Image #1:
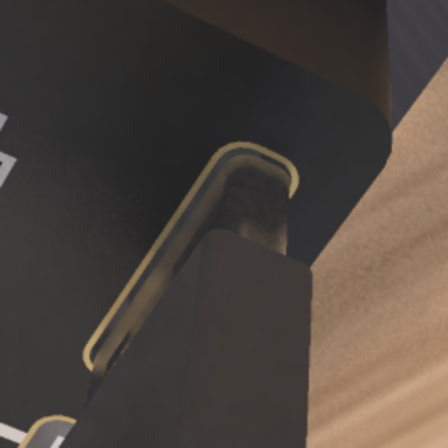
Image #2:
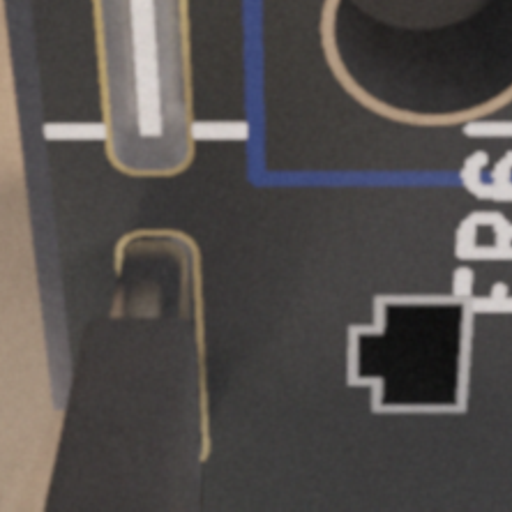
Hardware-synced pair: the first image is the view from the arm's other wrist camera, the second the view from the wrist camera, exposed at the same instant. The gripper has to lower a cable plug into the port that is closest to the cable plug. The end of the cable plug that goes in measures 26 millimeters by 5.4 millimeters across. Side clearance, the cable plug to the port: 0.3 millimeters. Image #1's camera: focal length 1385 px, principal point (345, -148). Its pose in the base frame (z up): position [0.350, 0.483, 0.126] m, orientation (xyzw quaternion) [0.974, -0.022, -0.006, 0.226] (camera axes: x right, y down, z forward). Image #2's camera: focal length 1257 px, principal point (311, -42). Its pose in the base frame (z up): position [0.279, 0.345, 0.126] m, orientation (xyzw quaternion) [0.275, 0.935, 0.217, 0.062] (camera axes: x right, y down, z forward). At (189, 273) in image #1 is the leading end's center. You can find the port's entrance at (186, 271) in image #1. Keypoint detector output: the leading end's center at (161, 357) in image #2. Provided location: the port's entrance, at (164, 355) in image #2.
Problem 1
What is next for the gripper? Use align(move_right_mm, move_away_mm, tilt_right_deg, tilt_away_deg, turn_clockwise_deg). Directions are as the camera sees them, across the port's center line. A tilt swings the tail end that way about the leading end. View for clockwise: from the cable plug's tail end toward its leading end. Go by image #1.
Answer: align(-0.2, -0.1, 0, 0, 0)
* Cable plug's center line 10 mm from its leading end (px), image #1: (174, 371)
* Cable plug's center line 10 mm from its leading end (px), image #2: (149, 446)
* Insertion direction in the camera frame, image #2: [0.00, -0.44, 0.90]
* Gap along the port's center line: 0 mm
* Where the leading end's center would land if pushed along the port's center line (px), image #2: (161, 355)
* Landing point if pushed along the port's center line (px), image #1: (189, 272)
